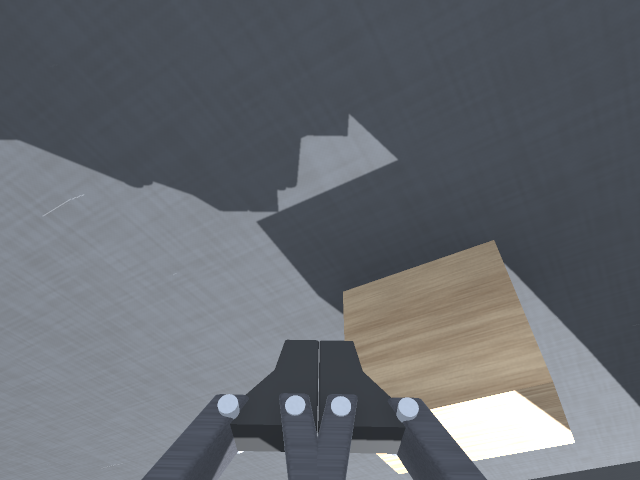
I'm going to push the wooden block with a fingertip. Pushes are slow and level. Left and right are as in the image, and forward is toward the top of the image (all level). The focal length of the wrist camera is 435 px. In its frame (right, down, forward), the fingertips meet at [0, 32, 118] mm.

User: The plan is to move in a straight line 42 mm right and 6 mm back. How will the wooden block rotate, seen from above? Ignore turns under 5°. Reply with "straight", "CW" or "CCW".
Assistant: CW

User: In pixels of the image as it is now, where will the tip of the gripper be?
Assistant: [469, 369]

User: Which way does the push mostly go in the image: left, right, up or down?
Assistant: right
